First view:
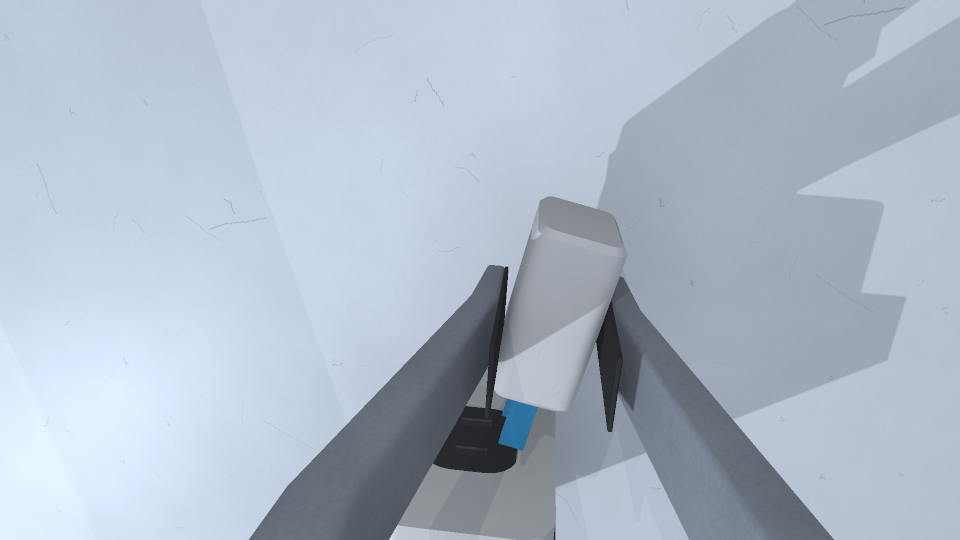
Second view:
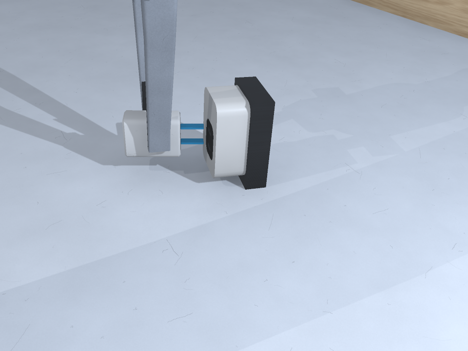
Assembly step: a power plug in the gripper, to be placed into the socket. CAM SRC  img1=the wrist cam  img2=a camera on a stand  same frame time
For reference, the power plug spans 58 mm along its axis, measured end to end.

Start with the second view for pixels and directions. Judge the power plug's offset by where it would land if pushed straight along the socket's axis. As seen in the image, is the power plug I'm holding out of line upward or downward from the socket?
upward

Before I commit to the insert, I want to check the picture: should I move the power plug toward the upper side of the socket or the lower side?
Move it toward the lower side in the picture.

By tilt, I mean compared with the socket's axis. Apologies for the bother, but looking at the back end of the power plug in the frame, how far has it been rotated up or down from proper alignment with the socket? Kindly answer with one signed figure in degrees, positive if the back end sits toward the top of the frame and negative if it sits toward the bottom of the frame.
+5°

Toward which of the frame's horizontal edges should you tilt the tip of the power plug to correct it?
Toward the top edge

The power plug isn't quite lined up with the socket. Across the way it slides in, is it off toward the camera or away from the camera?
away

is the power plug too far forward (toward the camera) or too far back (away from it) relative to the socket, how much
too far back, 8.7 mm

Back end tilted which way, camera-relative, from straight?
Away from the camera.

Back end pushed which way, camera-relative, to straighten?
Toward the camera.
